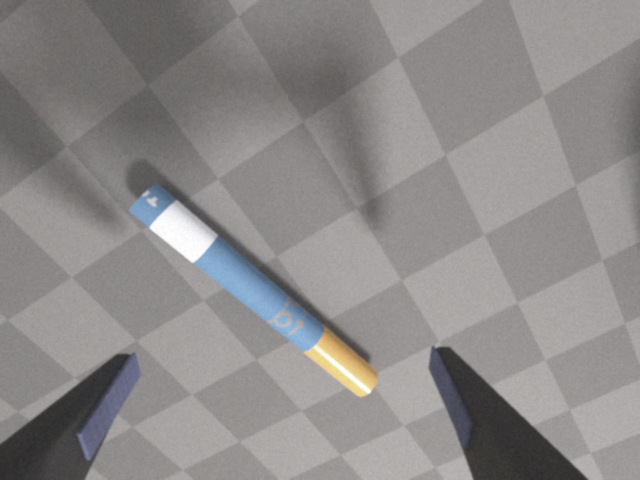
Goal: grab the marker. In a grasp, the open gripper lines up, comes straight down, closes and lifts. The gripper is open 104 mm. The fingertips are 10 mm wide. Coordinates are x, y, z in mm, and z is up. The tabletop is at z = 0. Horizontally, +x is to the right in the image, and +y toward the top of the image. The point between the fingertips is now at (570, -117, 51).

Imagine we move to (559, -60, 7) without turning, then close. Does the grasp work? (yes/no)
no
